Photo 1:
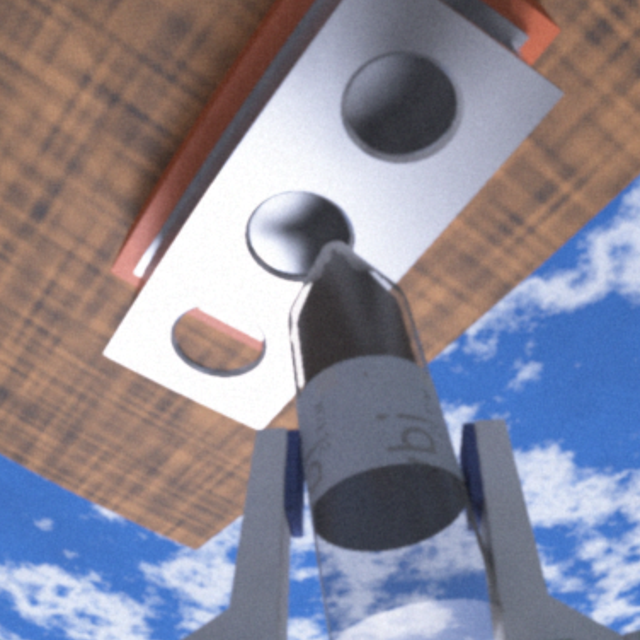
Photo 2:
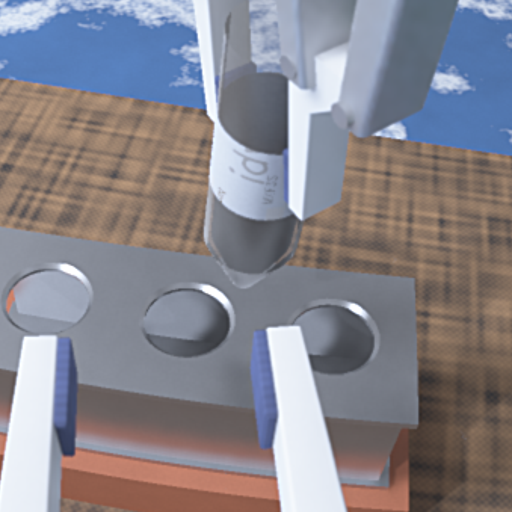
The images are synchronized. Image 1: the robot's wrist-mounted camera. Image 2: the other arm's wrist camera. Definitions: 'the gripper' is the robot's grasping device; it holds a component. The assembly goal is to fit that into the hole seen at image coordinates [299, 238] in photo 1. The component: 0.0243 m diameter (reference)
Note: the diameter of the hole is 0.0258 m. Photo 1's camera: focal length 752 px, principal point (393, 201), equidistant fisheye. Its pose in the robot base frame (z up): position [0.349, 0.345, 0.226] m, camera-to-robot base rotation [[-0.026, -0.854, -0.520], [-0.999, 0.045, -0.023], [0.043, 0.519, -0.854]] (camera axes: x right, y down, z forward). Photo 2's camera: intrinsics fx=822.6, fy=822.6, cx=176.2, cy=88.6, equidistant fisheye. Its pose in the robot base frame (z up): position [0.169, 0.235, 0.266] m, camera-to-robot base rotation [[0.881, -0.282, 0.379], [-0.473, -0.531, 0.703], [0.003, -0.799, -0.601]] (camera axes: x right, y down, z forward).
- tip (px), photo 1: (335, 252)
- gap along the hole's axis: 23.0 mm
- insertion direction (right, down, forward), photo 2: [0.00, 0.80, 0.60]
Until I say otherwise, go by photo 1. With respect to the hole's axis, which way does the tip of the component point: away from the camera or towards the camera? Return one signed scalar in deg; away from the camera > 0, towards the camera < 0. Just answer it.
-1.0
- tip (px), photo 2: (242, 279)
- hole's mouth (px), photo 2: (187, 318)
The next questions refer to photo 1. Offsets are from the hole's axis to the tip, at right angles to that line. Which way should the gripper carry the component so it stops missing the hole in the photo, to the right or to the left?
It should carry it to the left.
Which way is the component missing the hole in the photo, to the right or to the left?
It's missing it to the right.
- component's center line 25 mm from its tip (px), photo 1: (350, 329)
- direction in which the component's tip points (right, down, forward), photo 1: [-0.18, -0.54, 0.82]
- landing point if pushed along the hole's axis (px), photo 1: (337, 198)
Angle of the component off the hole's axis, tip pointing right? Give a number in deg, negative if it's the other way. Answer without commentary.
-8.2
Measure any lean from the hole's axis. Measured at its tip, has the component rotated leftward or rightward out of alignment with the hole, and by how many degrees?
Leftward, 8.2°
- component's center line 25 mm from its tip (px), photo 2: (252, 226)
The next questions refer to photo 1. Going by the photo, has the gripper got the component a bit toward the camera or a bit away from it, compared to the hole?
A bit toward the camera, 12.8 mm.
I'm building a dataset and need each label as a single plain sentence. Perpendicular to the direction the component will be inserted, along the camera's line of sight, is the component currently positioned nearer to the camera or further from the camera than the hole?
It is positioned nearer to the camera.
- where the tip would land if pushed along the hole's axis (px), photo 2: (238, 328)
